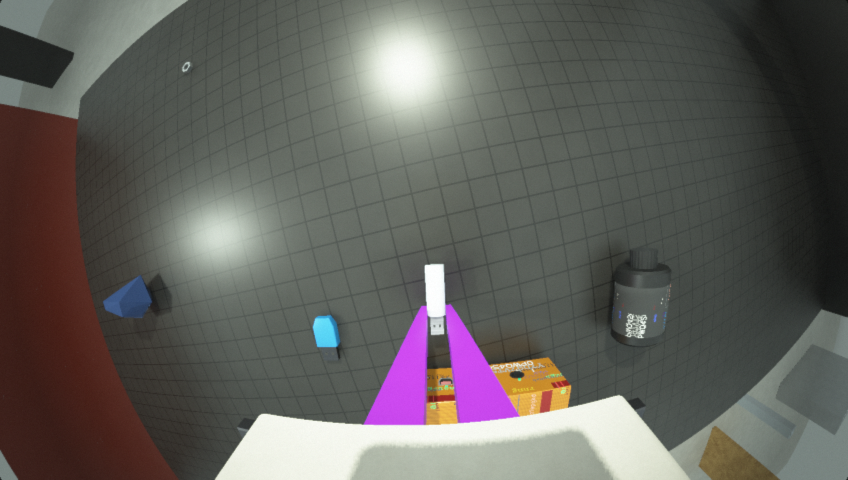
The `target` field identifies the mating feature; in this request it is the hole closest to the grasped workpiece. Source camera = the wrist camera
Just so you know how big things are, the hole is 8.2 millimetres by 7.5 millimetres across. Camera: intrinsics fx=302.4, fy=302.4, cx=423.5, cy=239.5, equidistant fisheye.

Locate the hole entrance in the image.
x=446, y=381

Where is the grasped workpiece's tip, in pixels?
x=437, y=333

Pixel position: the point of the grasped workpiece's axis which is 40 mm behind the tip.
x=434, y=270

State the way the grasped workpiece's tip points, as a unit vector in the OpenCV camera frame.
[0.05, 1.00, -0.02]

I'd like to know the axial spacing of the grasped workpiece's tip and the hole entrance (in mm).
33.0 mm

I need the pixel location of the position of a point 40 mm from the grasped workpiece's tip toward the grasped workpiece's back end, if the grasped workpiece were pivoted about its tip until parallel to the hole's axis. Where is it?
x=434, y=271

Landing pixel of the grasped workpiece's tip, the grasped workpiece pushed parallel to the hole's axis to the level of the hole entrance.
x=439, y=377

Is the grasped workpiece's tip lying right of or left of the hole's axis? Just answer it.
left

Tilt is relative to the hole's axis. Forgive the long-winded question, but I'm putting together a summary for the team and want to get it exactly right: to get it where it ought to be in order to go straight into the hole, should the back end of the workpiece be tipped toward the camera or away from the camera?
Toward

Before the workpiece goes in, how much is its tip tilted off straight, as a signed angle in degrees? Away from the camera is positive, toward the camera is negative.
-6°

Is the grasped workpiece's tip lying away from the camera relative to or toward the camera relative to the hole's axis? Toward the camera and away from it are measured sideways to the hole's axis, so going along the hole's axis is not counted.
away

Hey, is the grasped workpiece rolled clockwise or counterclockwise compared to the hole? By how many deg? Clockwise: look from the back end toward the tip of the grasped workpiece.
Can't tell exactly from this view: somewhere between 8 degrees clockwise and 29 degrees counterclockwise. A closer look or another angle would help.

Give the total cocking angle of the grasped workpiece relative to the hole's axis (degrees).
6 degrees
